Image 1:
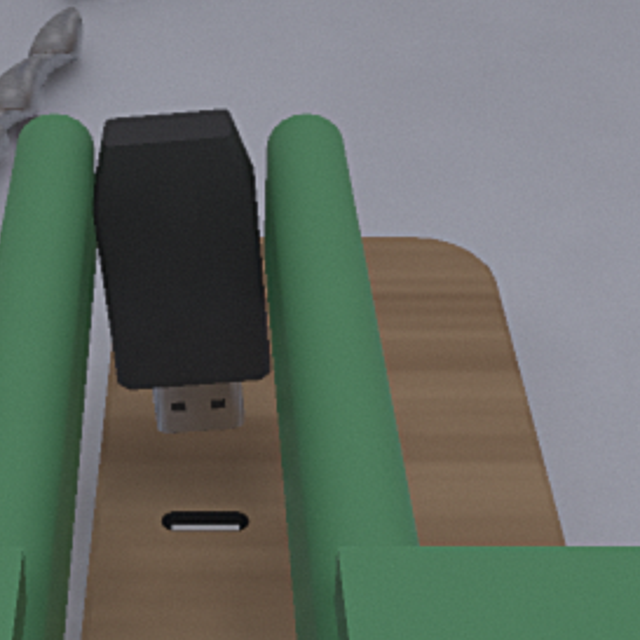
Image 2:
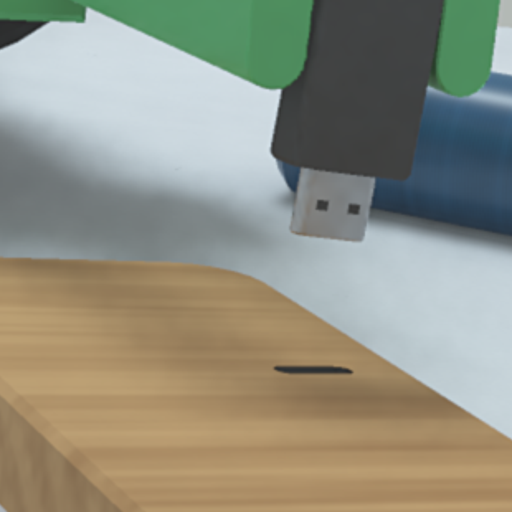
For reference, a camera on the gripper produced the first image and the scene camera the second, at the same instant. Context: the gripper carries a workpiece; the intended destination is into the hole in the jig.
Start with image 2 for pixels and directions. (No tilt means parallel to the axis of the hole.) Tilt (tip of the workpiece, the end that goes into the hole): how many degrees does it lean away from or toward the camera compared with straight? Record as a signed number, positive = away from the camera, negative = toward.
-4°
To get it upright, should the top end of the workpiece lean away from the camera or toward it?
toward
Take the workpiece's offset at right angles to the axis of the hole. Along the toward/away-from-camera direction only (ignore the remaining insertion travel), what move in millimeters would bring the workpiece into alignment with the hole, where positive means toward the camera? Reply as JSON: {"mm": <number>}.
{"mm": 1.5}
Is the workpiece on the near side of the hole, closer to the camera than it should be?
No
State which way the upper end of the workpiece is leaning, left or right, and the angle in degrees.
Right, 3 degrees
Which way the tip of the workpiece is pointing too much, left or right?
It points too much to the left.
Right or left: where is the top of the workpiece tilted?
right
